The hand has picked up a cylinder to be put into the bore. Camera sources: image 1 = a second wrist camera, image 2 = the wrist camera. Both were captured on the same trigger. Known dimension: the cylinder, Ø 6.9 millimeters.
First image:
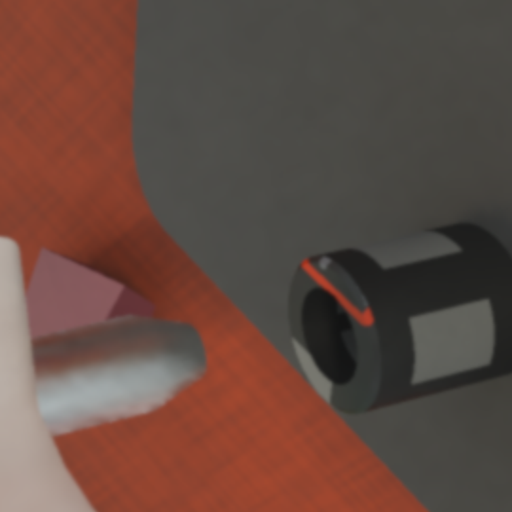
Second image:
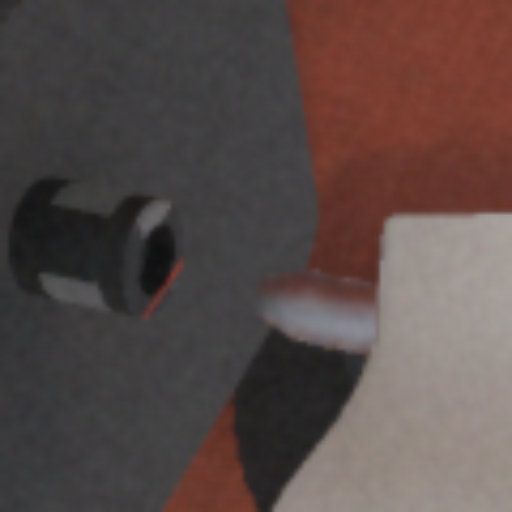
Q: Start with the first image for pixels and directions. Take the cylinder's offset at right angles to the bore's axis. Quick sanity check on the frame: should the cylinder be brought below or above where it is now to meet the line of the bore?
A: Below
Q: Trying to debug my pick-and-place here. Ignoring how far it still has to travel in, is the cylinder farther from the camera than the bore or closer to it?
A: Closer
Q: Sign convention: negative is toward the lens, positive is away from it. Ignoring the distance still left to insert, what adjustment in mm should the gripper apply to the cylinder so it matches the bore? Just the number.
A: 1
